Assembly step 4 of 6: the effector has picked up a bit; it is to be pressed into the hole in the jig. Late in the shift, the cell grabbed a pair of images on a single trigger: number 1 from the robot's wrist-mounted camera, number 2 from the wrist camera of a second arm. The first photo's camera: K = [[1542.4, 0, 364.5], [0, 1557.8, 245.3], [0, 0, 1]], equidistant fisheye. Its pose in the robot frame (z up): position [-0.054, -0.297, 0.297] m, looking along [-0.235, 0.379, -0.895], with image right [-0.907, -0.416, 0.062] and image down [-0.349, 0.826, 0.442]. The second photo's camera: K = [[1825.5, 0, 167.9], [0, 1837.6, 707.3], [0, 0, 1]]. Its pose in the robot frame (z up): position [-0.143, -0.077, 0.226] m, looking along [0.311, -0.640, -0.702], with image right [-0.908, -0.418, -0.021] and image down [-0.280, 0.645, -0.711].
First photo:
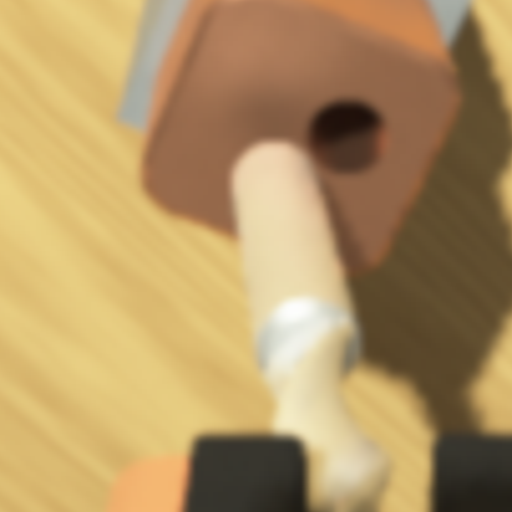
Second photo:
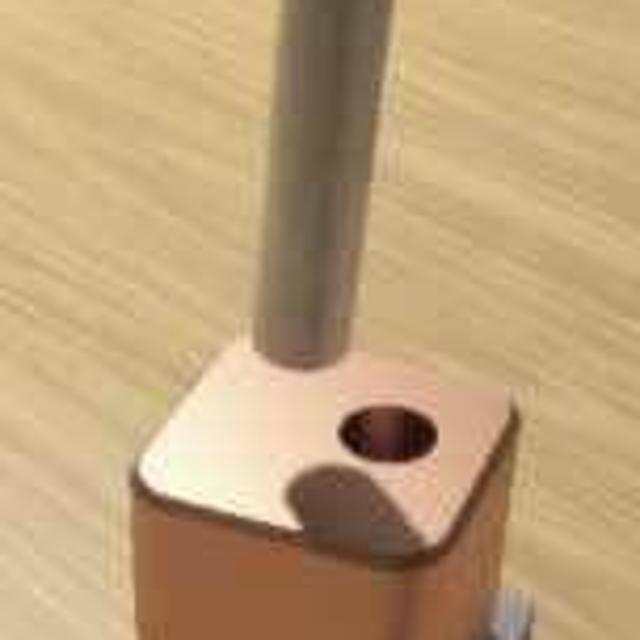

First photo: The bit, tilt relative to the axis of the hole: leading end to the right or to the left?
Left
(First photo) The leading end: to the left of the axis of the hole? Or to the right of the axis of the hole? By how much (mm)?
Left, 10 mm
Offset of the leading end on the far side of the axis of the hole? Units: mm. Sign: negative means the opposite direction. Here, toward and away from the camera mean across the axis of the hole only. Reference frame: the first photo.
0
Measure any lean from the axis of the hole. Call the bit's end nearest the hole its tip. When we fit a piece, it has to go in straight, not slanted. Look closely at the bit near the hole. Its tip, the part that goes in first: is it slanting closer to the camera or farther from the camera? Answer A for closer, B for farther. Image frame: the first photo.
B
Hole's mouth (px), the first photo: (347, 137)
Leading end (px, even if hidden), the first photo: (273, 178)
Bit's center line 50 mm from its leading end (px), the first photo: (311, 365)
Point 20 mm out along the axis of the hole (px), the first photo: (356, 200)
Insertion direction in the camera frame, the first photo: [-0.06, -0.44, 0.89]
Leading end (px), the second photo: (299, 351)
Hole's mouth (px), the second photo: (387, 434)
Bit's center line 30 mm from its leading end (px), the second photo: (329, 64)
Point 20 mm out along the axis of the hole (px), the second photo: (400, 269)
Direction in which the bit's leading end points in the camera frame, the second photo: [-0.04, 0.75, 0.66]
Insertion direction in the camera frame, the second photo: [0.02, 0.71, 0.70]
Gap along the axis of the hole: 11 mm
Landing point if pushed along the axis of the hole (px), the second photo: (296, 439)
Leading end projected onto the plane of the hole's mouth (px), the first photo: (272, 144)
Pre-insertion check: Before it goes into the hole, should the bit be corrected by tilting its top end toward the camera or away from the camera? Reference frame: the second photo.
Its top end should be tilted 3° toward the camera.
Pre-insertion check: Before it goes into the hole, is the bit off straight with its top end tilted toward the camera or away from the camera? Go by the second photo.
Its top end is tilted 3° away from the camera.
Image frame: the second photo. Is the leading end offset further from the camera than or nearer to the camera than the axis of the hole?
Nearer
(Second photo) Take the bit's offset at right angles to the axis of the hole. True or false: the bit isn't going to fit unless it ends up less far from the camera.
False
